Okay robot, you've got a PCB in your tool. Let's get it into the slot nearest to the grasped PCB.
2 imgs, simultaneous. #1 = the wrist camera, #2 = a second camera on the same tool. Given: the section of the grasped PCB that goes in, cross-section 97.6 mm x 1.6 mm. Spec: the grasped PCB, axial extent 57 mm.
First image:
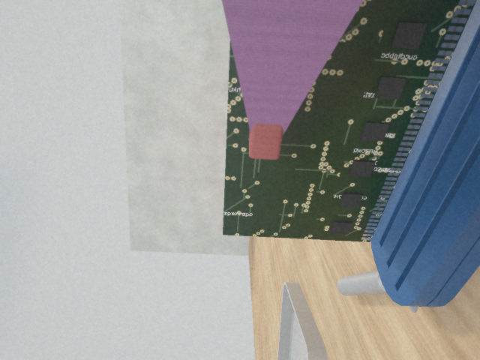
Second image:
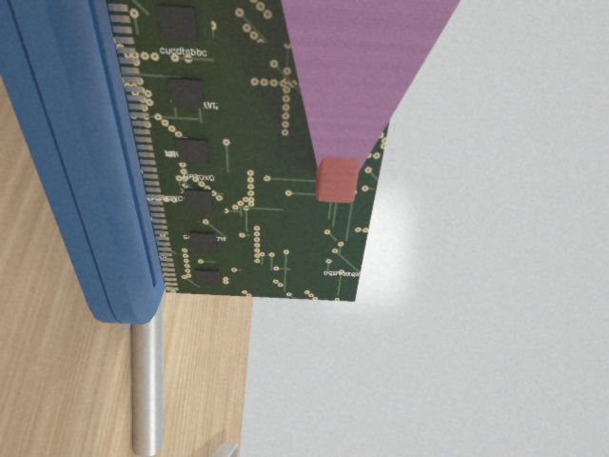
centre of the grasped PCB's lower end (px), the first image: (416, 134)
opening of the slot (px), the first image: (430, 137)
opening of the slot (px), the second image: (123, 144)
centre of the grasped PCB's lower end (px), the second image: (137, 149)
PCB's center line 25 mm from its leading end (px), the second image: (244, 155)
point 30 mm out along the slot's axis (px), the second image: (251, 151)
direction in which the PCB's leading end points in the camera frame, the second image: [-1.00, -0.05, -0.02]
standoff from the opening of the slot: 3.6 mm
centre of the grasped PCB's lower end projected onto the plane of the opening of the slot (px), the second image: (121, 148)
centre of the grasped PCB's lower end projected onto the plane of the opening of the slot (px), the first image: (427, 135)
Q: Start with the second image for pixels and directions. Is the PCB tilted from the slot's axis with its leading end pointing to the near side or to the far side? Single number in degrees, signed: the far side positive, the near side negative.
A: 0
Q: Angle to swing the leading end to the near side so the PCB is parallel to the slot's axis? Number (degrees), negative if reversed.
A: 0
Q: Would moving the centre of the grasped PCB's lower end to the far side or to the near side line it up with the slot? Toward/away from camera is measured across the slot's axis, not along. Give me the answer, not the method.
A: far side
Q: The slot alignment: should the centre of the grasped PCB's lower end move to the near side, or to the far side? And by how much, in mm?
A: far side, 1.3 mm
